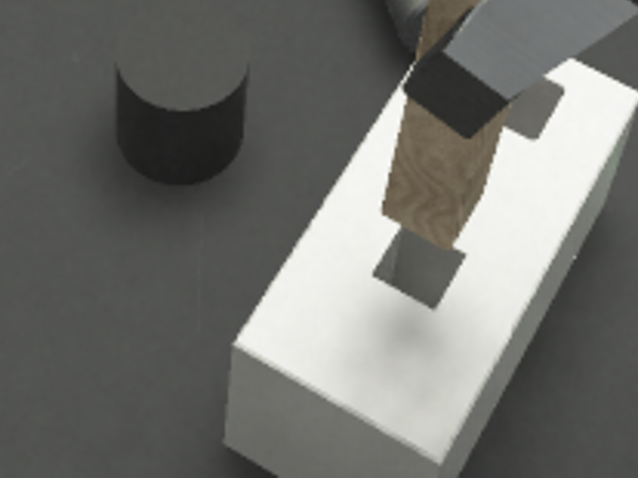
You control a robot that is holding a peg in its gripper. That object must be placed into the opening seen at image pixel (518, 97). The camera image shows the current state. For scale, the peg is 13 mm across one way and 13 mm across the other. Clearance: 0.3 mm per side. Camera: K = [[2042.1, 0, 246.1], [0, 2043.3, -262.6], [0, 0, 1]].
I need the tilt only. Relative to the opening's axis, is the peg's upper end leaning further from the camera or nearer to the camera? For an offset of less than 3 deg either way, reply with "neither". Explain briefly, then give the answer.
Tip at (431, 203)
20 mm back along its center line: (448, 140)
If it were straight, that would be at (446, 139)
The difference has a component of 0.6 px nearer to the camera
At about 5.5 px/mm, that's 0.6 / 5.5 = 0.1 mm
Its upper end leans asin(0.1 / 20) = 0° that way
Answer: neither
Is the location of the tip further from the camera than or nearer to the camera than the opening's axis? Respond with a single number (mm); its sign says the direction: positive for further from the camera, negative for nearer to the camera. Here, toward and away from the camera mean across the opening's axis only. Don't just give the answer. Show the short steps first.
Tip at (431, 203), opening at (518, 97)
Gap along the axis ≈ 24.9 mm
Pushed straight in, it lands at (415, 276)
Its miss has a component of 199.1 px nearer to the camera
Scale that way ≈ 4.88 px/mm
Offset = 199.1 / 4.88 = 40.8 mm
Answer: -40.8
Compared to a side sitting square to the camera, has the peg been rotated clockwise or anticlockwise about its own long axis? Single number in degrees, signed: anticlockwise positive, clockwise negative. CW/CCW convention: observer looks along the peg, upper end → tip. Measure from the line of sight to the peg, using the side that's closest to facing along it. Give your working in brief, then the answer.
Across its tip, its midline runs from (399, 185) to (464, 221)
Square to the camera, that would run from (396, 193) to (467, 214)
So it's rolled about 14° clockwise
Answer: -14
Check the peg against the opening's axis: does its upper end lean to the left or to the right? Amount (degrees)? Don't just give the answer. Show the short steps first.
Tip at (431, 203)
20 mm back along its center line: (448, 140)
If it were straight, that would be at (446, 139)
The difference has a component of 2.4 px to the right
At about 6.47 px/mm, that's 2.4 / 6.47 = 0.4 mm
Its upper end leans asin(0.4 / 20) = 1° that way, so its tip points to the left
Answer: 1 deg right
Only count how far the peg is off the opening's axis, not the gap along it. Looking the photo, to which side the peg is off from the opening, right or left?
Left
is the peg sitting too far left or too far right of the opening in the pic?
too far left
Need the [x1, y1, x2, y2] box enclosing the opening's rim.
[468, 54, 567, 142]
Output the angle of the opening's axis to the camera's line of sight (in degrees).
34
